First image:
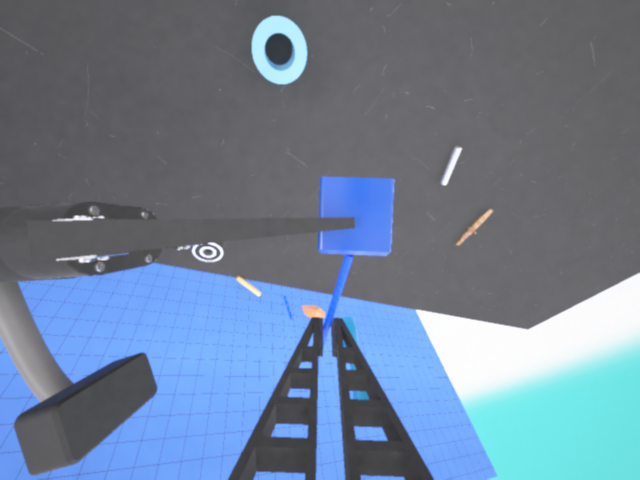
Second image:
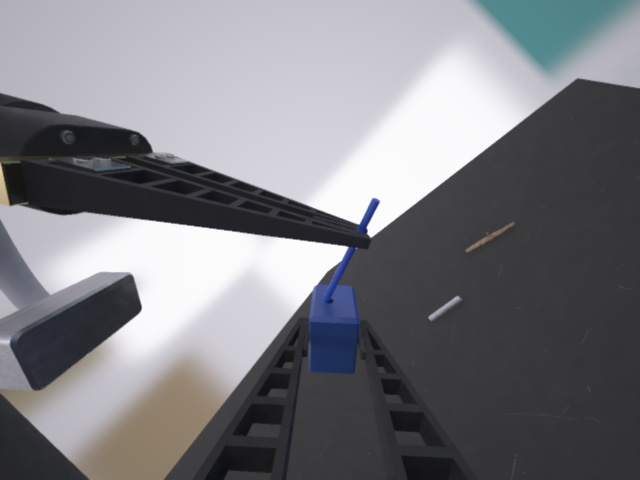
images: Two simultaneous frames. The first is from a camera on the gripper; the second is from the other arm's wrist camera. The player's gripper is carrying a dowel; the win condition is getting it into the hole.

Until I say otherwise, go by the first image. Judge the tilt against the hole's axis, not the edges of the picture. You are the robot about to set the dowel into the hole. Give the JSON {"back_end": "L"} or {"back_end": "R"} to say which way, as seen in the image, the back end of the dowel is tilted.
{"back_end": "L"}
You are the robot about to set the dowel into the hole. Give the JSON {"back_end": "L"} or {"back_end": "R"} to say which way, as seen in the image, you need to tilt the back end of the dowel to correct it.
{"back_end": "R"}
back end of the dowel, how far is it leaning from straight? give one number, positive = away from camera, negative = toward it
+17°
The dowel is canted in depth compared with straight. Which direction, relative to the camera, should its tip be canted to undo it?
Away from the camera
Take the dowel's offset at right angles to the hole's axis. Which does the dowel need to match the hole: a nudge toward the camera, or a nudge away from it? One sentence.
It needs a nudge away from the camera.
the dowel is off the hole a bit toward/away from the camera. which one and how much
toward, 2.0 mm
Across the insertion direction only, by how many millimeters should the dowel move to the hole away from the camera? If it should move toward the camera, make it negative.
+2.0 mm
